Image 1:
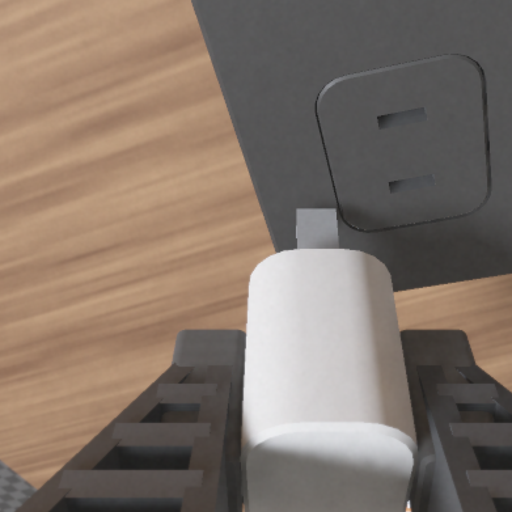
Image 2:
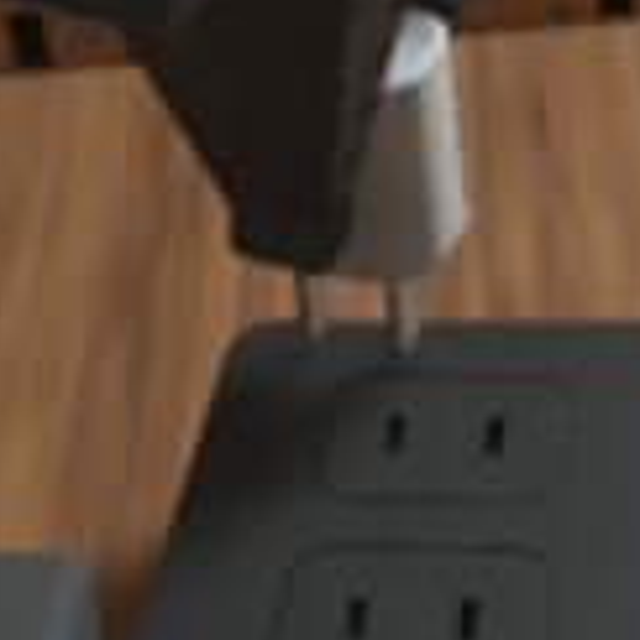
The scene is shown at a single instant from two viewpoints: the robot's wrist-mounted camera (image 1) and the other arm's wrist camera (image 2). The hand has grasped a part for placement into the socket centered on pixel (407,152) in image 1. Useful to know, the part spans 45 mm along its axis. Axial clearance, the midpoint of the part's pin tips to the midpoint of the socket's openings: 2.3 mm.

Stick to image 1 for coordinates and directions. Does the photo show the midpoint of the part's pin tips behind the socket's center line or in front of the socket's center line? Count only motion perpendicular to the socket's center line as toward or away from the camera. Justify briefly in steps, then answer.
Image 1: leading end at [314, 240], socket at [407, 152]
Image 2: leading end at [362, 336], socket at [444, 435]
Let g be the gap along the axis, d the offset away from image 1's camera, and s the offset to the right in image 1
s ≈ -16.4 mm
In image 1 it looks 10.7 mm out along the axis: 0.6 g + 0.79 d + 0.1 s = 10.7
In image 2 it looks -9.2 mm across the axis (right is positive): -0.97 d - 0.25 s = -9.2
Solving: g = 2.5 mm, d = 13.7 mm
So: Behind

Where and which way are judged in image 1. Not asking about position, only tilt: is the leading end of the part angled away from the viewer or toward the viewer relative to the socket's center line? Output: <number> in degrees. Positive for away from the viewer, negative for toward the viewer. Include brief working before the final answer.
Leading end at [314, 240]
30 mm back along its center line: [322, 390]
If it were straight, that would be at [322, 390]
The difference has a component of 0.0 px toward the viewer
At about 4.44 px/mm, that's 0.0 / 4.44 = 0.0 mm
Its tail end leans asin(0.0 / 30) = 0° that way
So: 0

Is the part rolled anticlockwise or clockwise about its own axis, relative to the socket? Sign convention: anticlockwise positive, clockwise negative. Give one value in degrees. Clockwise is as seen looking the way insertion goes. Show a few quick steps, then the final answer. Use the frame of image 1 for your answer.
Across its leading end, its midline runs from [296, 240] to [333, 240]
Matched to the socket, that would run from [296, 243] to [333, 236]
So it's rolled about 13° clockwise
So: -13

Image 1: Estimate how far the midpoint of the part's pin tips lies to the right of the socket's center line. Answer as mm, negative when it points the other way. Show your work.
Leading end at [314, 240], socket at [407, 152]
Gap along the axis ≈ 2.3 mm
Pushed straight in, it lands at [314, 230]
Its miss has a component of 101.7 px to the left
Scale that way ≈ 6.21 px/mm
Offset = 101.7 / 6.21 = 16.4 mm
So: -16.4
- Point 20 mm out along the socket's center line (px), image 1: [426, 240]
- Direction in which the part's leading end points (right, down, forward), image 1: [0.00, -0.66, 0.75]
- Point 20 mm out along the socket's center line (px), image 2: [429, 307]
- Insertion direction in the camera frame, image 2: [0.08, 0.82, 0.56]
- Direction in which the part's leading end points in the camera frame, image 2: [0.08, 0.82, 0.56]
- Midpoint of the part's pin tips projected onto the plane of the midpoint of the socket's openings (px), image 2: [364, 350]

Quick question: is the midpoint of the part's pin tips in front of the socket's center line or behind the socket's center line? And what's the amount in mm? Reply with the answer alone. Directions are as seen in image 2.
Behind, 19.5 mm
